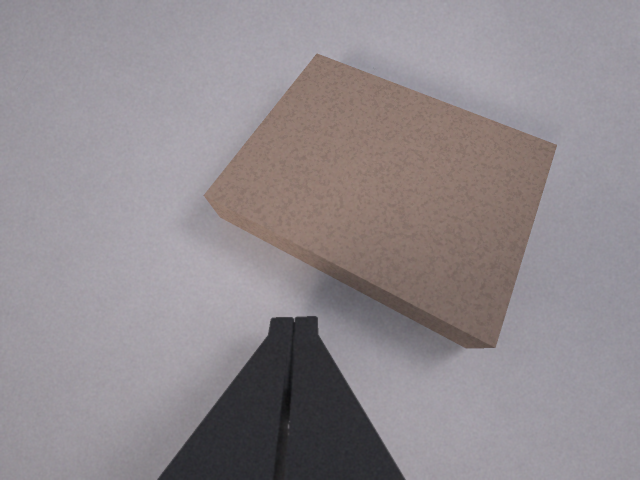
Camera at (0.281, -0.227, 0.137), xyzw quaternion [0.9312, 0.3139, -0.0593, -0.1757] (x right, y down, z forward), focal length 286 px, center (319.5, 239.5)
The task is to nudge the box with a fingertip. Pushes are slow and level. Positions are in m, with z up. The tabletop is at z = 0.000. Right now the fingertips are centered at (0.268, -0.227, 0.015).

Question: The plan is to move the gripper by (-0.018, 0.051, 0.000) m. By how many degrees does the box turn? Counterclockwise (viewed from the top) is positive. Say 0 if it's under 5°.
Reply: -7

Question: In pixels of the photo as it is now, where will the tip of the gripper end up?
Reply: (333, 216)

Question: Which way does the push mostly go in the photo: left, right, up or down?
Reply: up

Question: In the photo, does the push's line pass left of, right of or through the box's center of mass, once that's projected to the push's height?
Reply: Left of it
